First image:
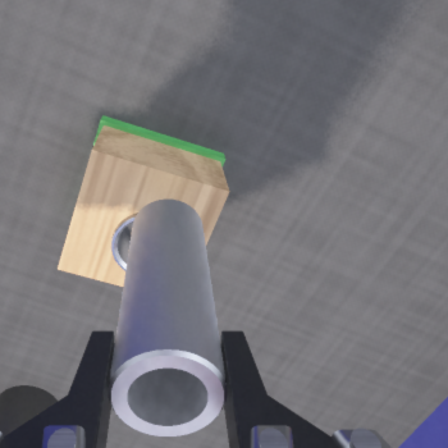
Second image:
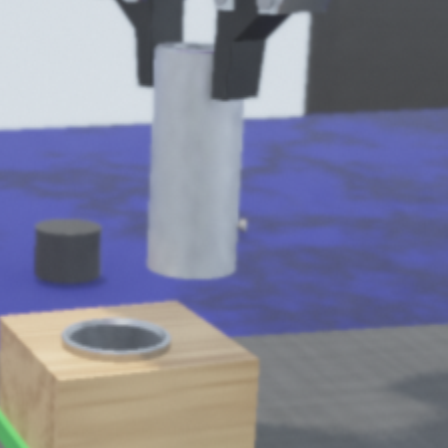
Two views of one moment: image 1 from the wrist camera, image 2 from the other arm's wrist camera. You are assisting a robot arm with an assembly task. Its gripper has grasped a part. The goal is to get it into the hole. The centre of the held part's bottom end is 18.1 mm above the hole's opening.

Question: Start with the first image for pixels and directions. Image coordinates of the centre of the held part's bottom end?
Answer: (167, 230)

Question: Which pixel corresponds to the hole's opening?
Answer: (148, 248)

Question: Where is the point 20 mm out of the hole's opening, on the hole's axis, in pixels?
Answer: (146, 281)

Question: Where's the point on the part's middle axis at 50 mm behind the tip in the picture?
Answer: (167, 352)

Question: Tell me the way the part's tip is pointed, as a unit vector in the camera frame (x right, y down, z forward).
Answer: [0.00, -0.35, 0.94]

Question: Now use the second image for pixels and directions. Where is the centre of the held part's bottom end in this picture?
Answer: (190, 266)

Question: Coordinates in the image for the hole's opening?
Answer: (115, 334)

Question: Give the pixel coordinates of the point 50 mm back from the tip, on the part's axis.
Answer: (199, 87)

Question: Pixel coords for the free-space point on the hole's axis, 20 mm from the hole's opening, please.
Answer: (117, 265)

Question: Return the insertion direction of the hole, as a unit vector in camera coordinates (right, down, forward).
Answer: [-0.02, 0.96, 0.27]

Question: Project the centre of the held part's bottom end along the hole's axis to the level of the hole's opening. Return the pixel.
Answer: (188, 328)

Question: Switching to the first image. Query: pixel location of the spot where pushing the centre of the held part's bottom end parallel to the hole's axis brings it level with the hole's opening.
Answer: (167, 204)

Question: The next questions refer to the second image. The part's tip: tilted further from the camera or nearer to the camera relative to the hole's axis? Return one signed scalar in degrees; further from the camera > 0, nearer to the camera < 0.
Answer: 0

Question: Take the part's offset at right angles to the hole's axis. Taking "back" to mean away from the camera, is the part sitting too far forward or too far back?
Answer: too far back

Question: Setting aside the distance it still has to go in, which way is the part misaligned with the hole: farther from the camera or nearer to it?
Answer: Farther

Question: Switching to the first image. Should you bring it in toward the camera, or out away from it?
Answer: Out away from it

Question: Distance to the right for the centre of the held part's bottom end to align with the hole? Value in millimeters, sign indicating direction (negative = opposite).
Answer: -7

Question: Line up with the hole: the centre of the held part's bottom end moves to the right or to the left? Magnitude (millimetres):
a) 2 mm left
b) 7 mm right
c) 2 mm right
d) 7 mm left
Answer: d
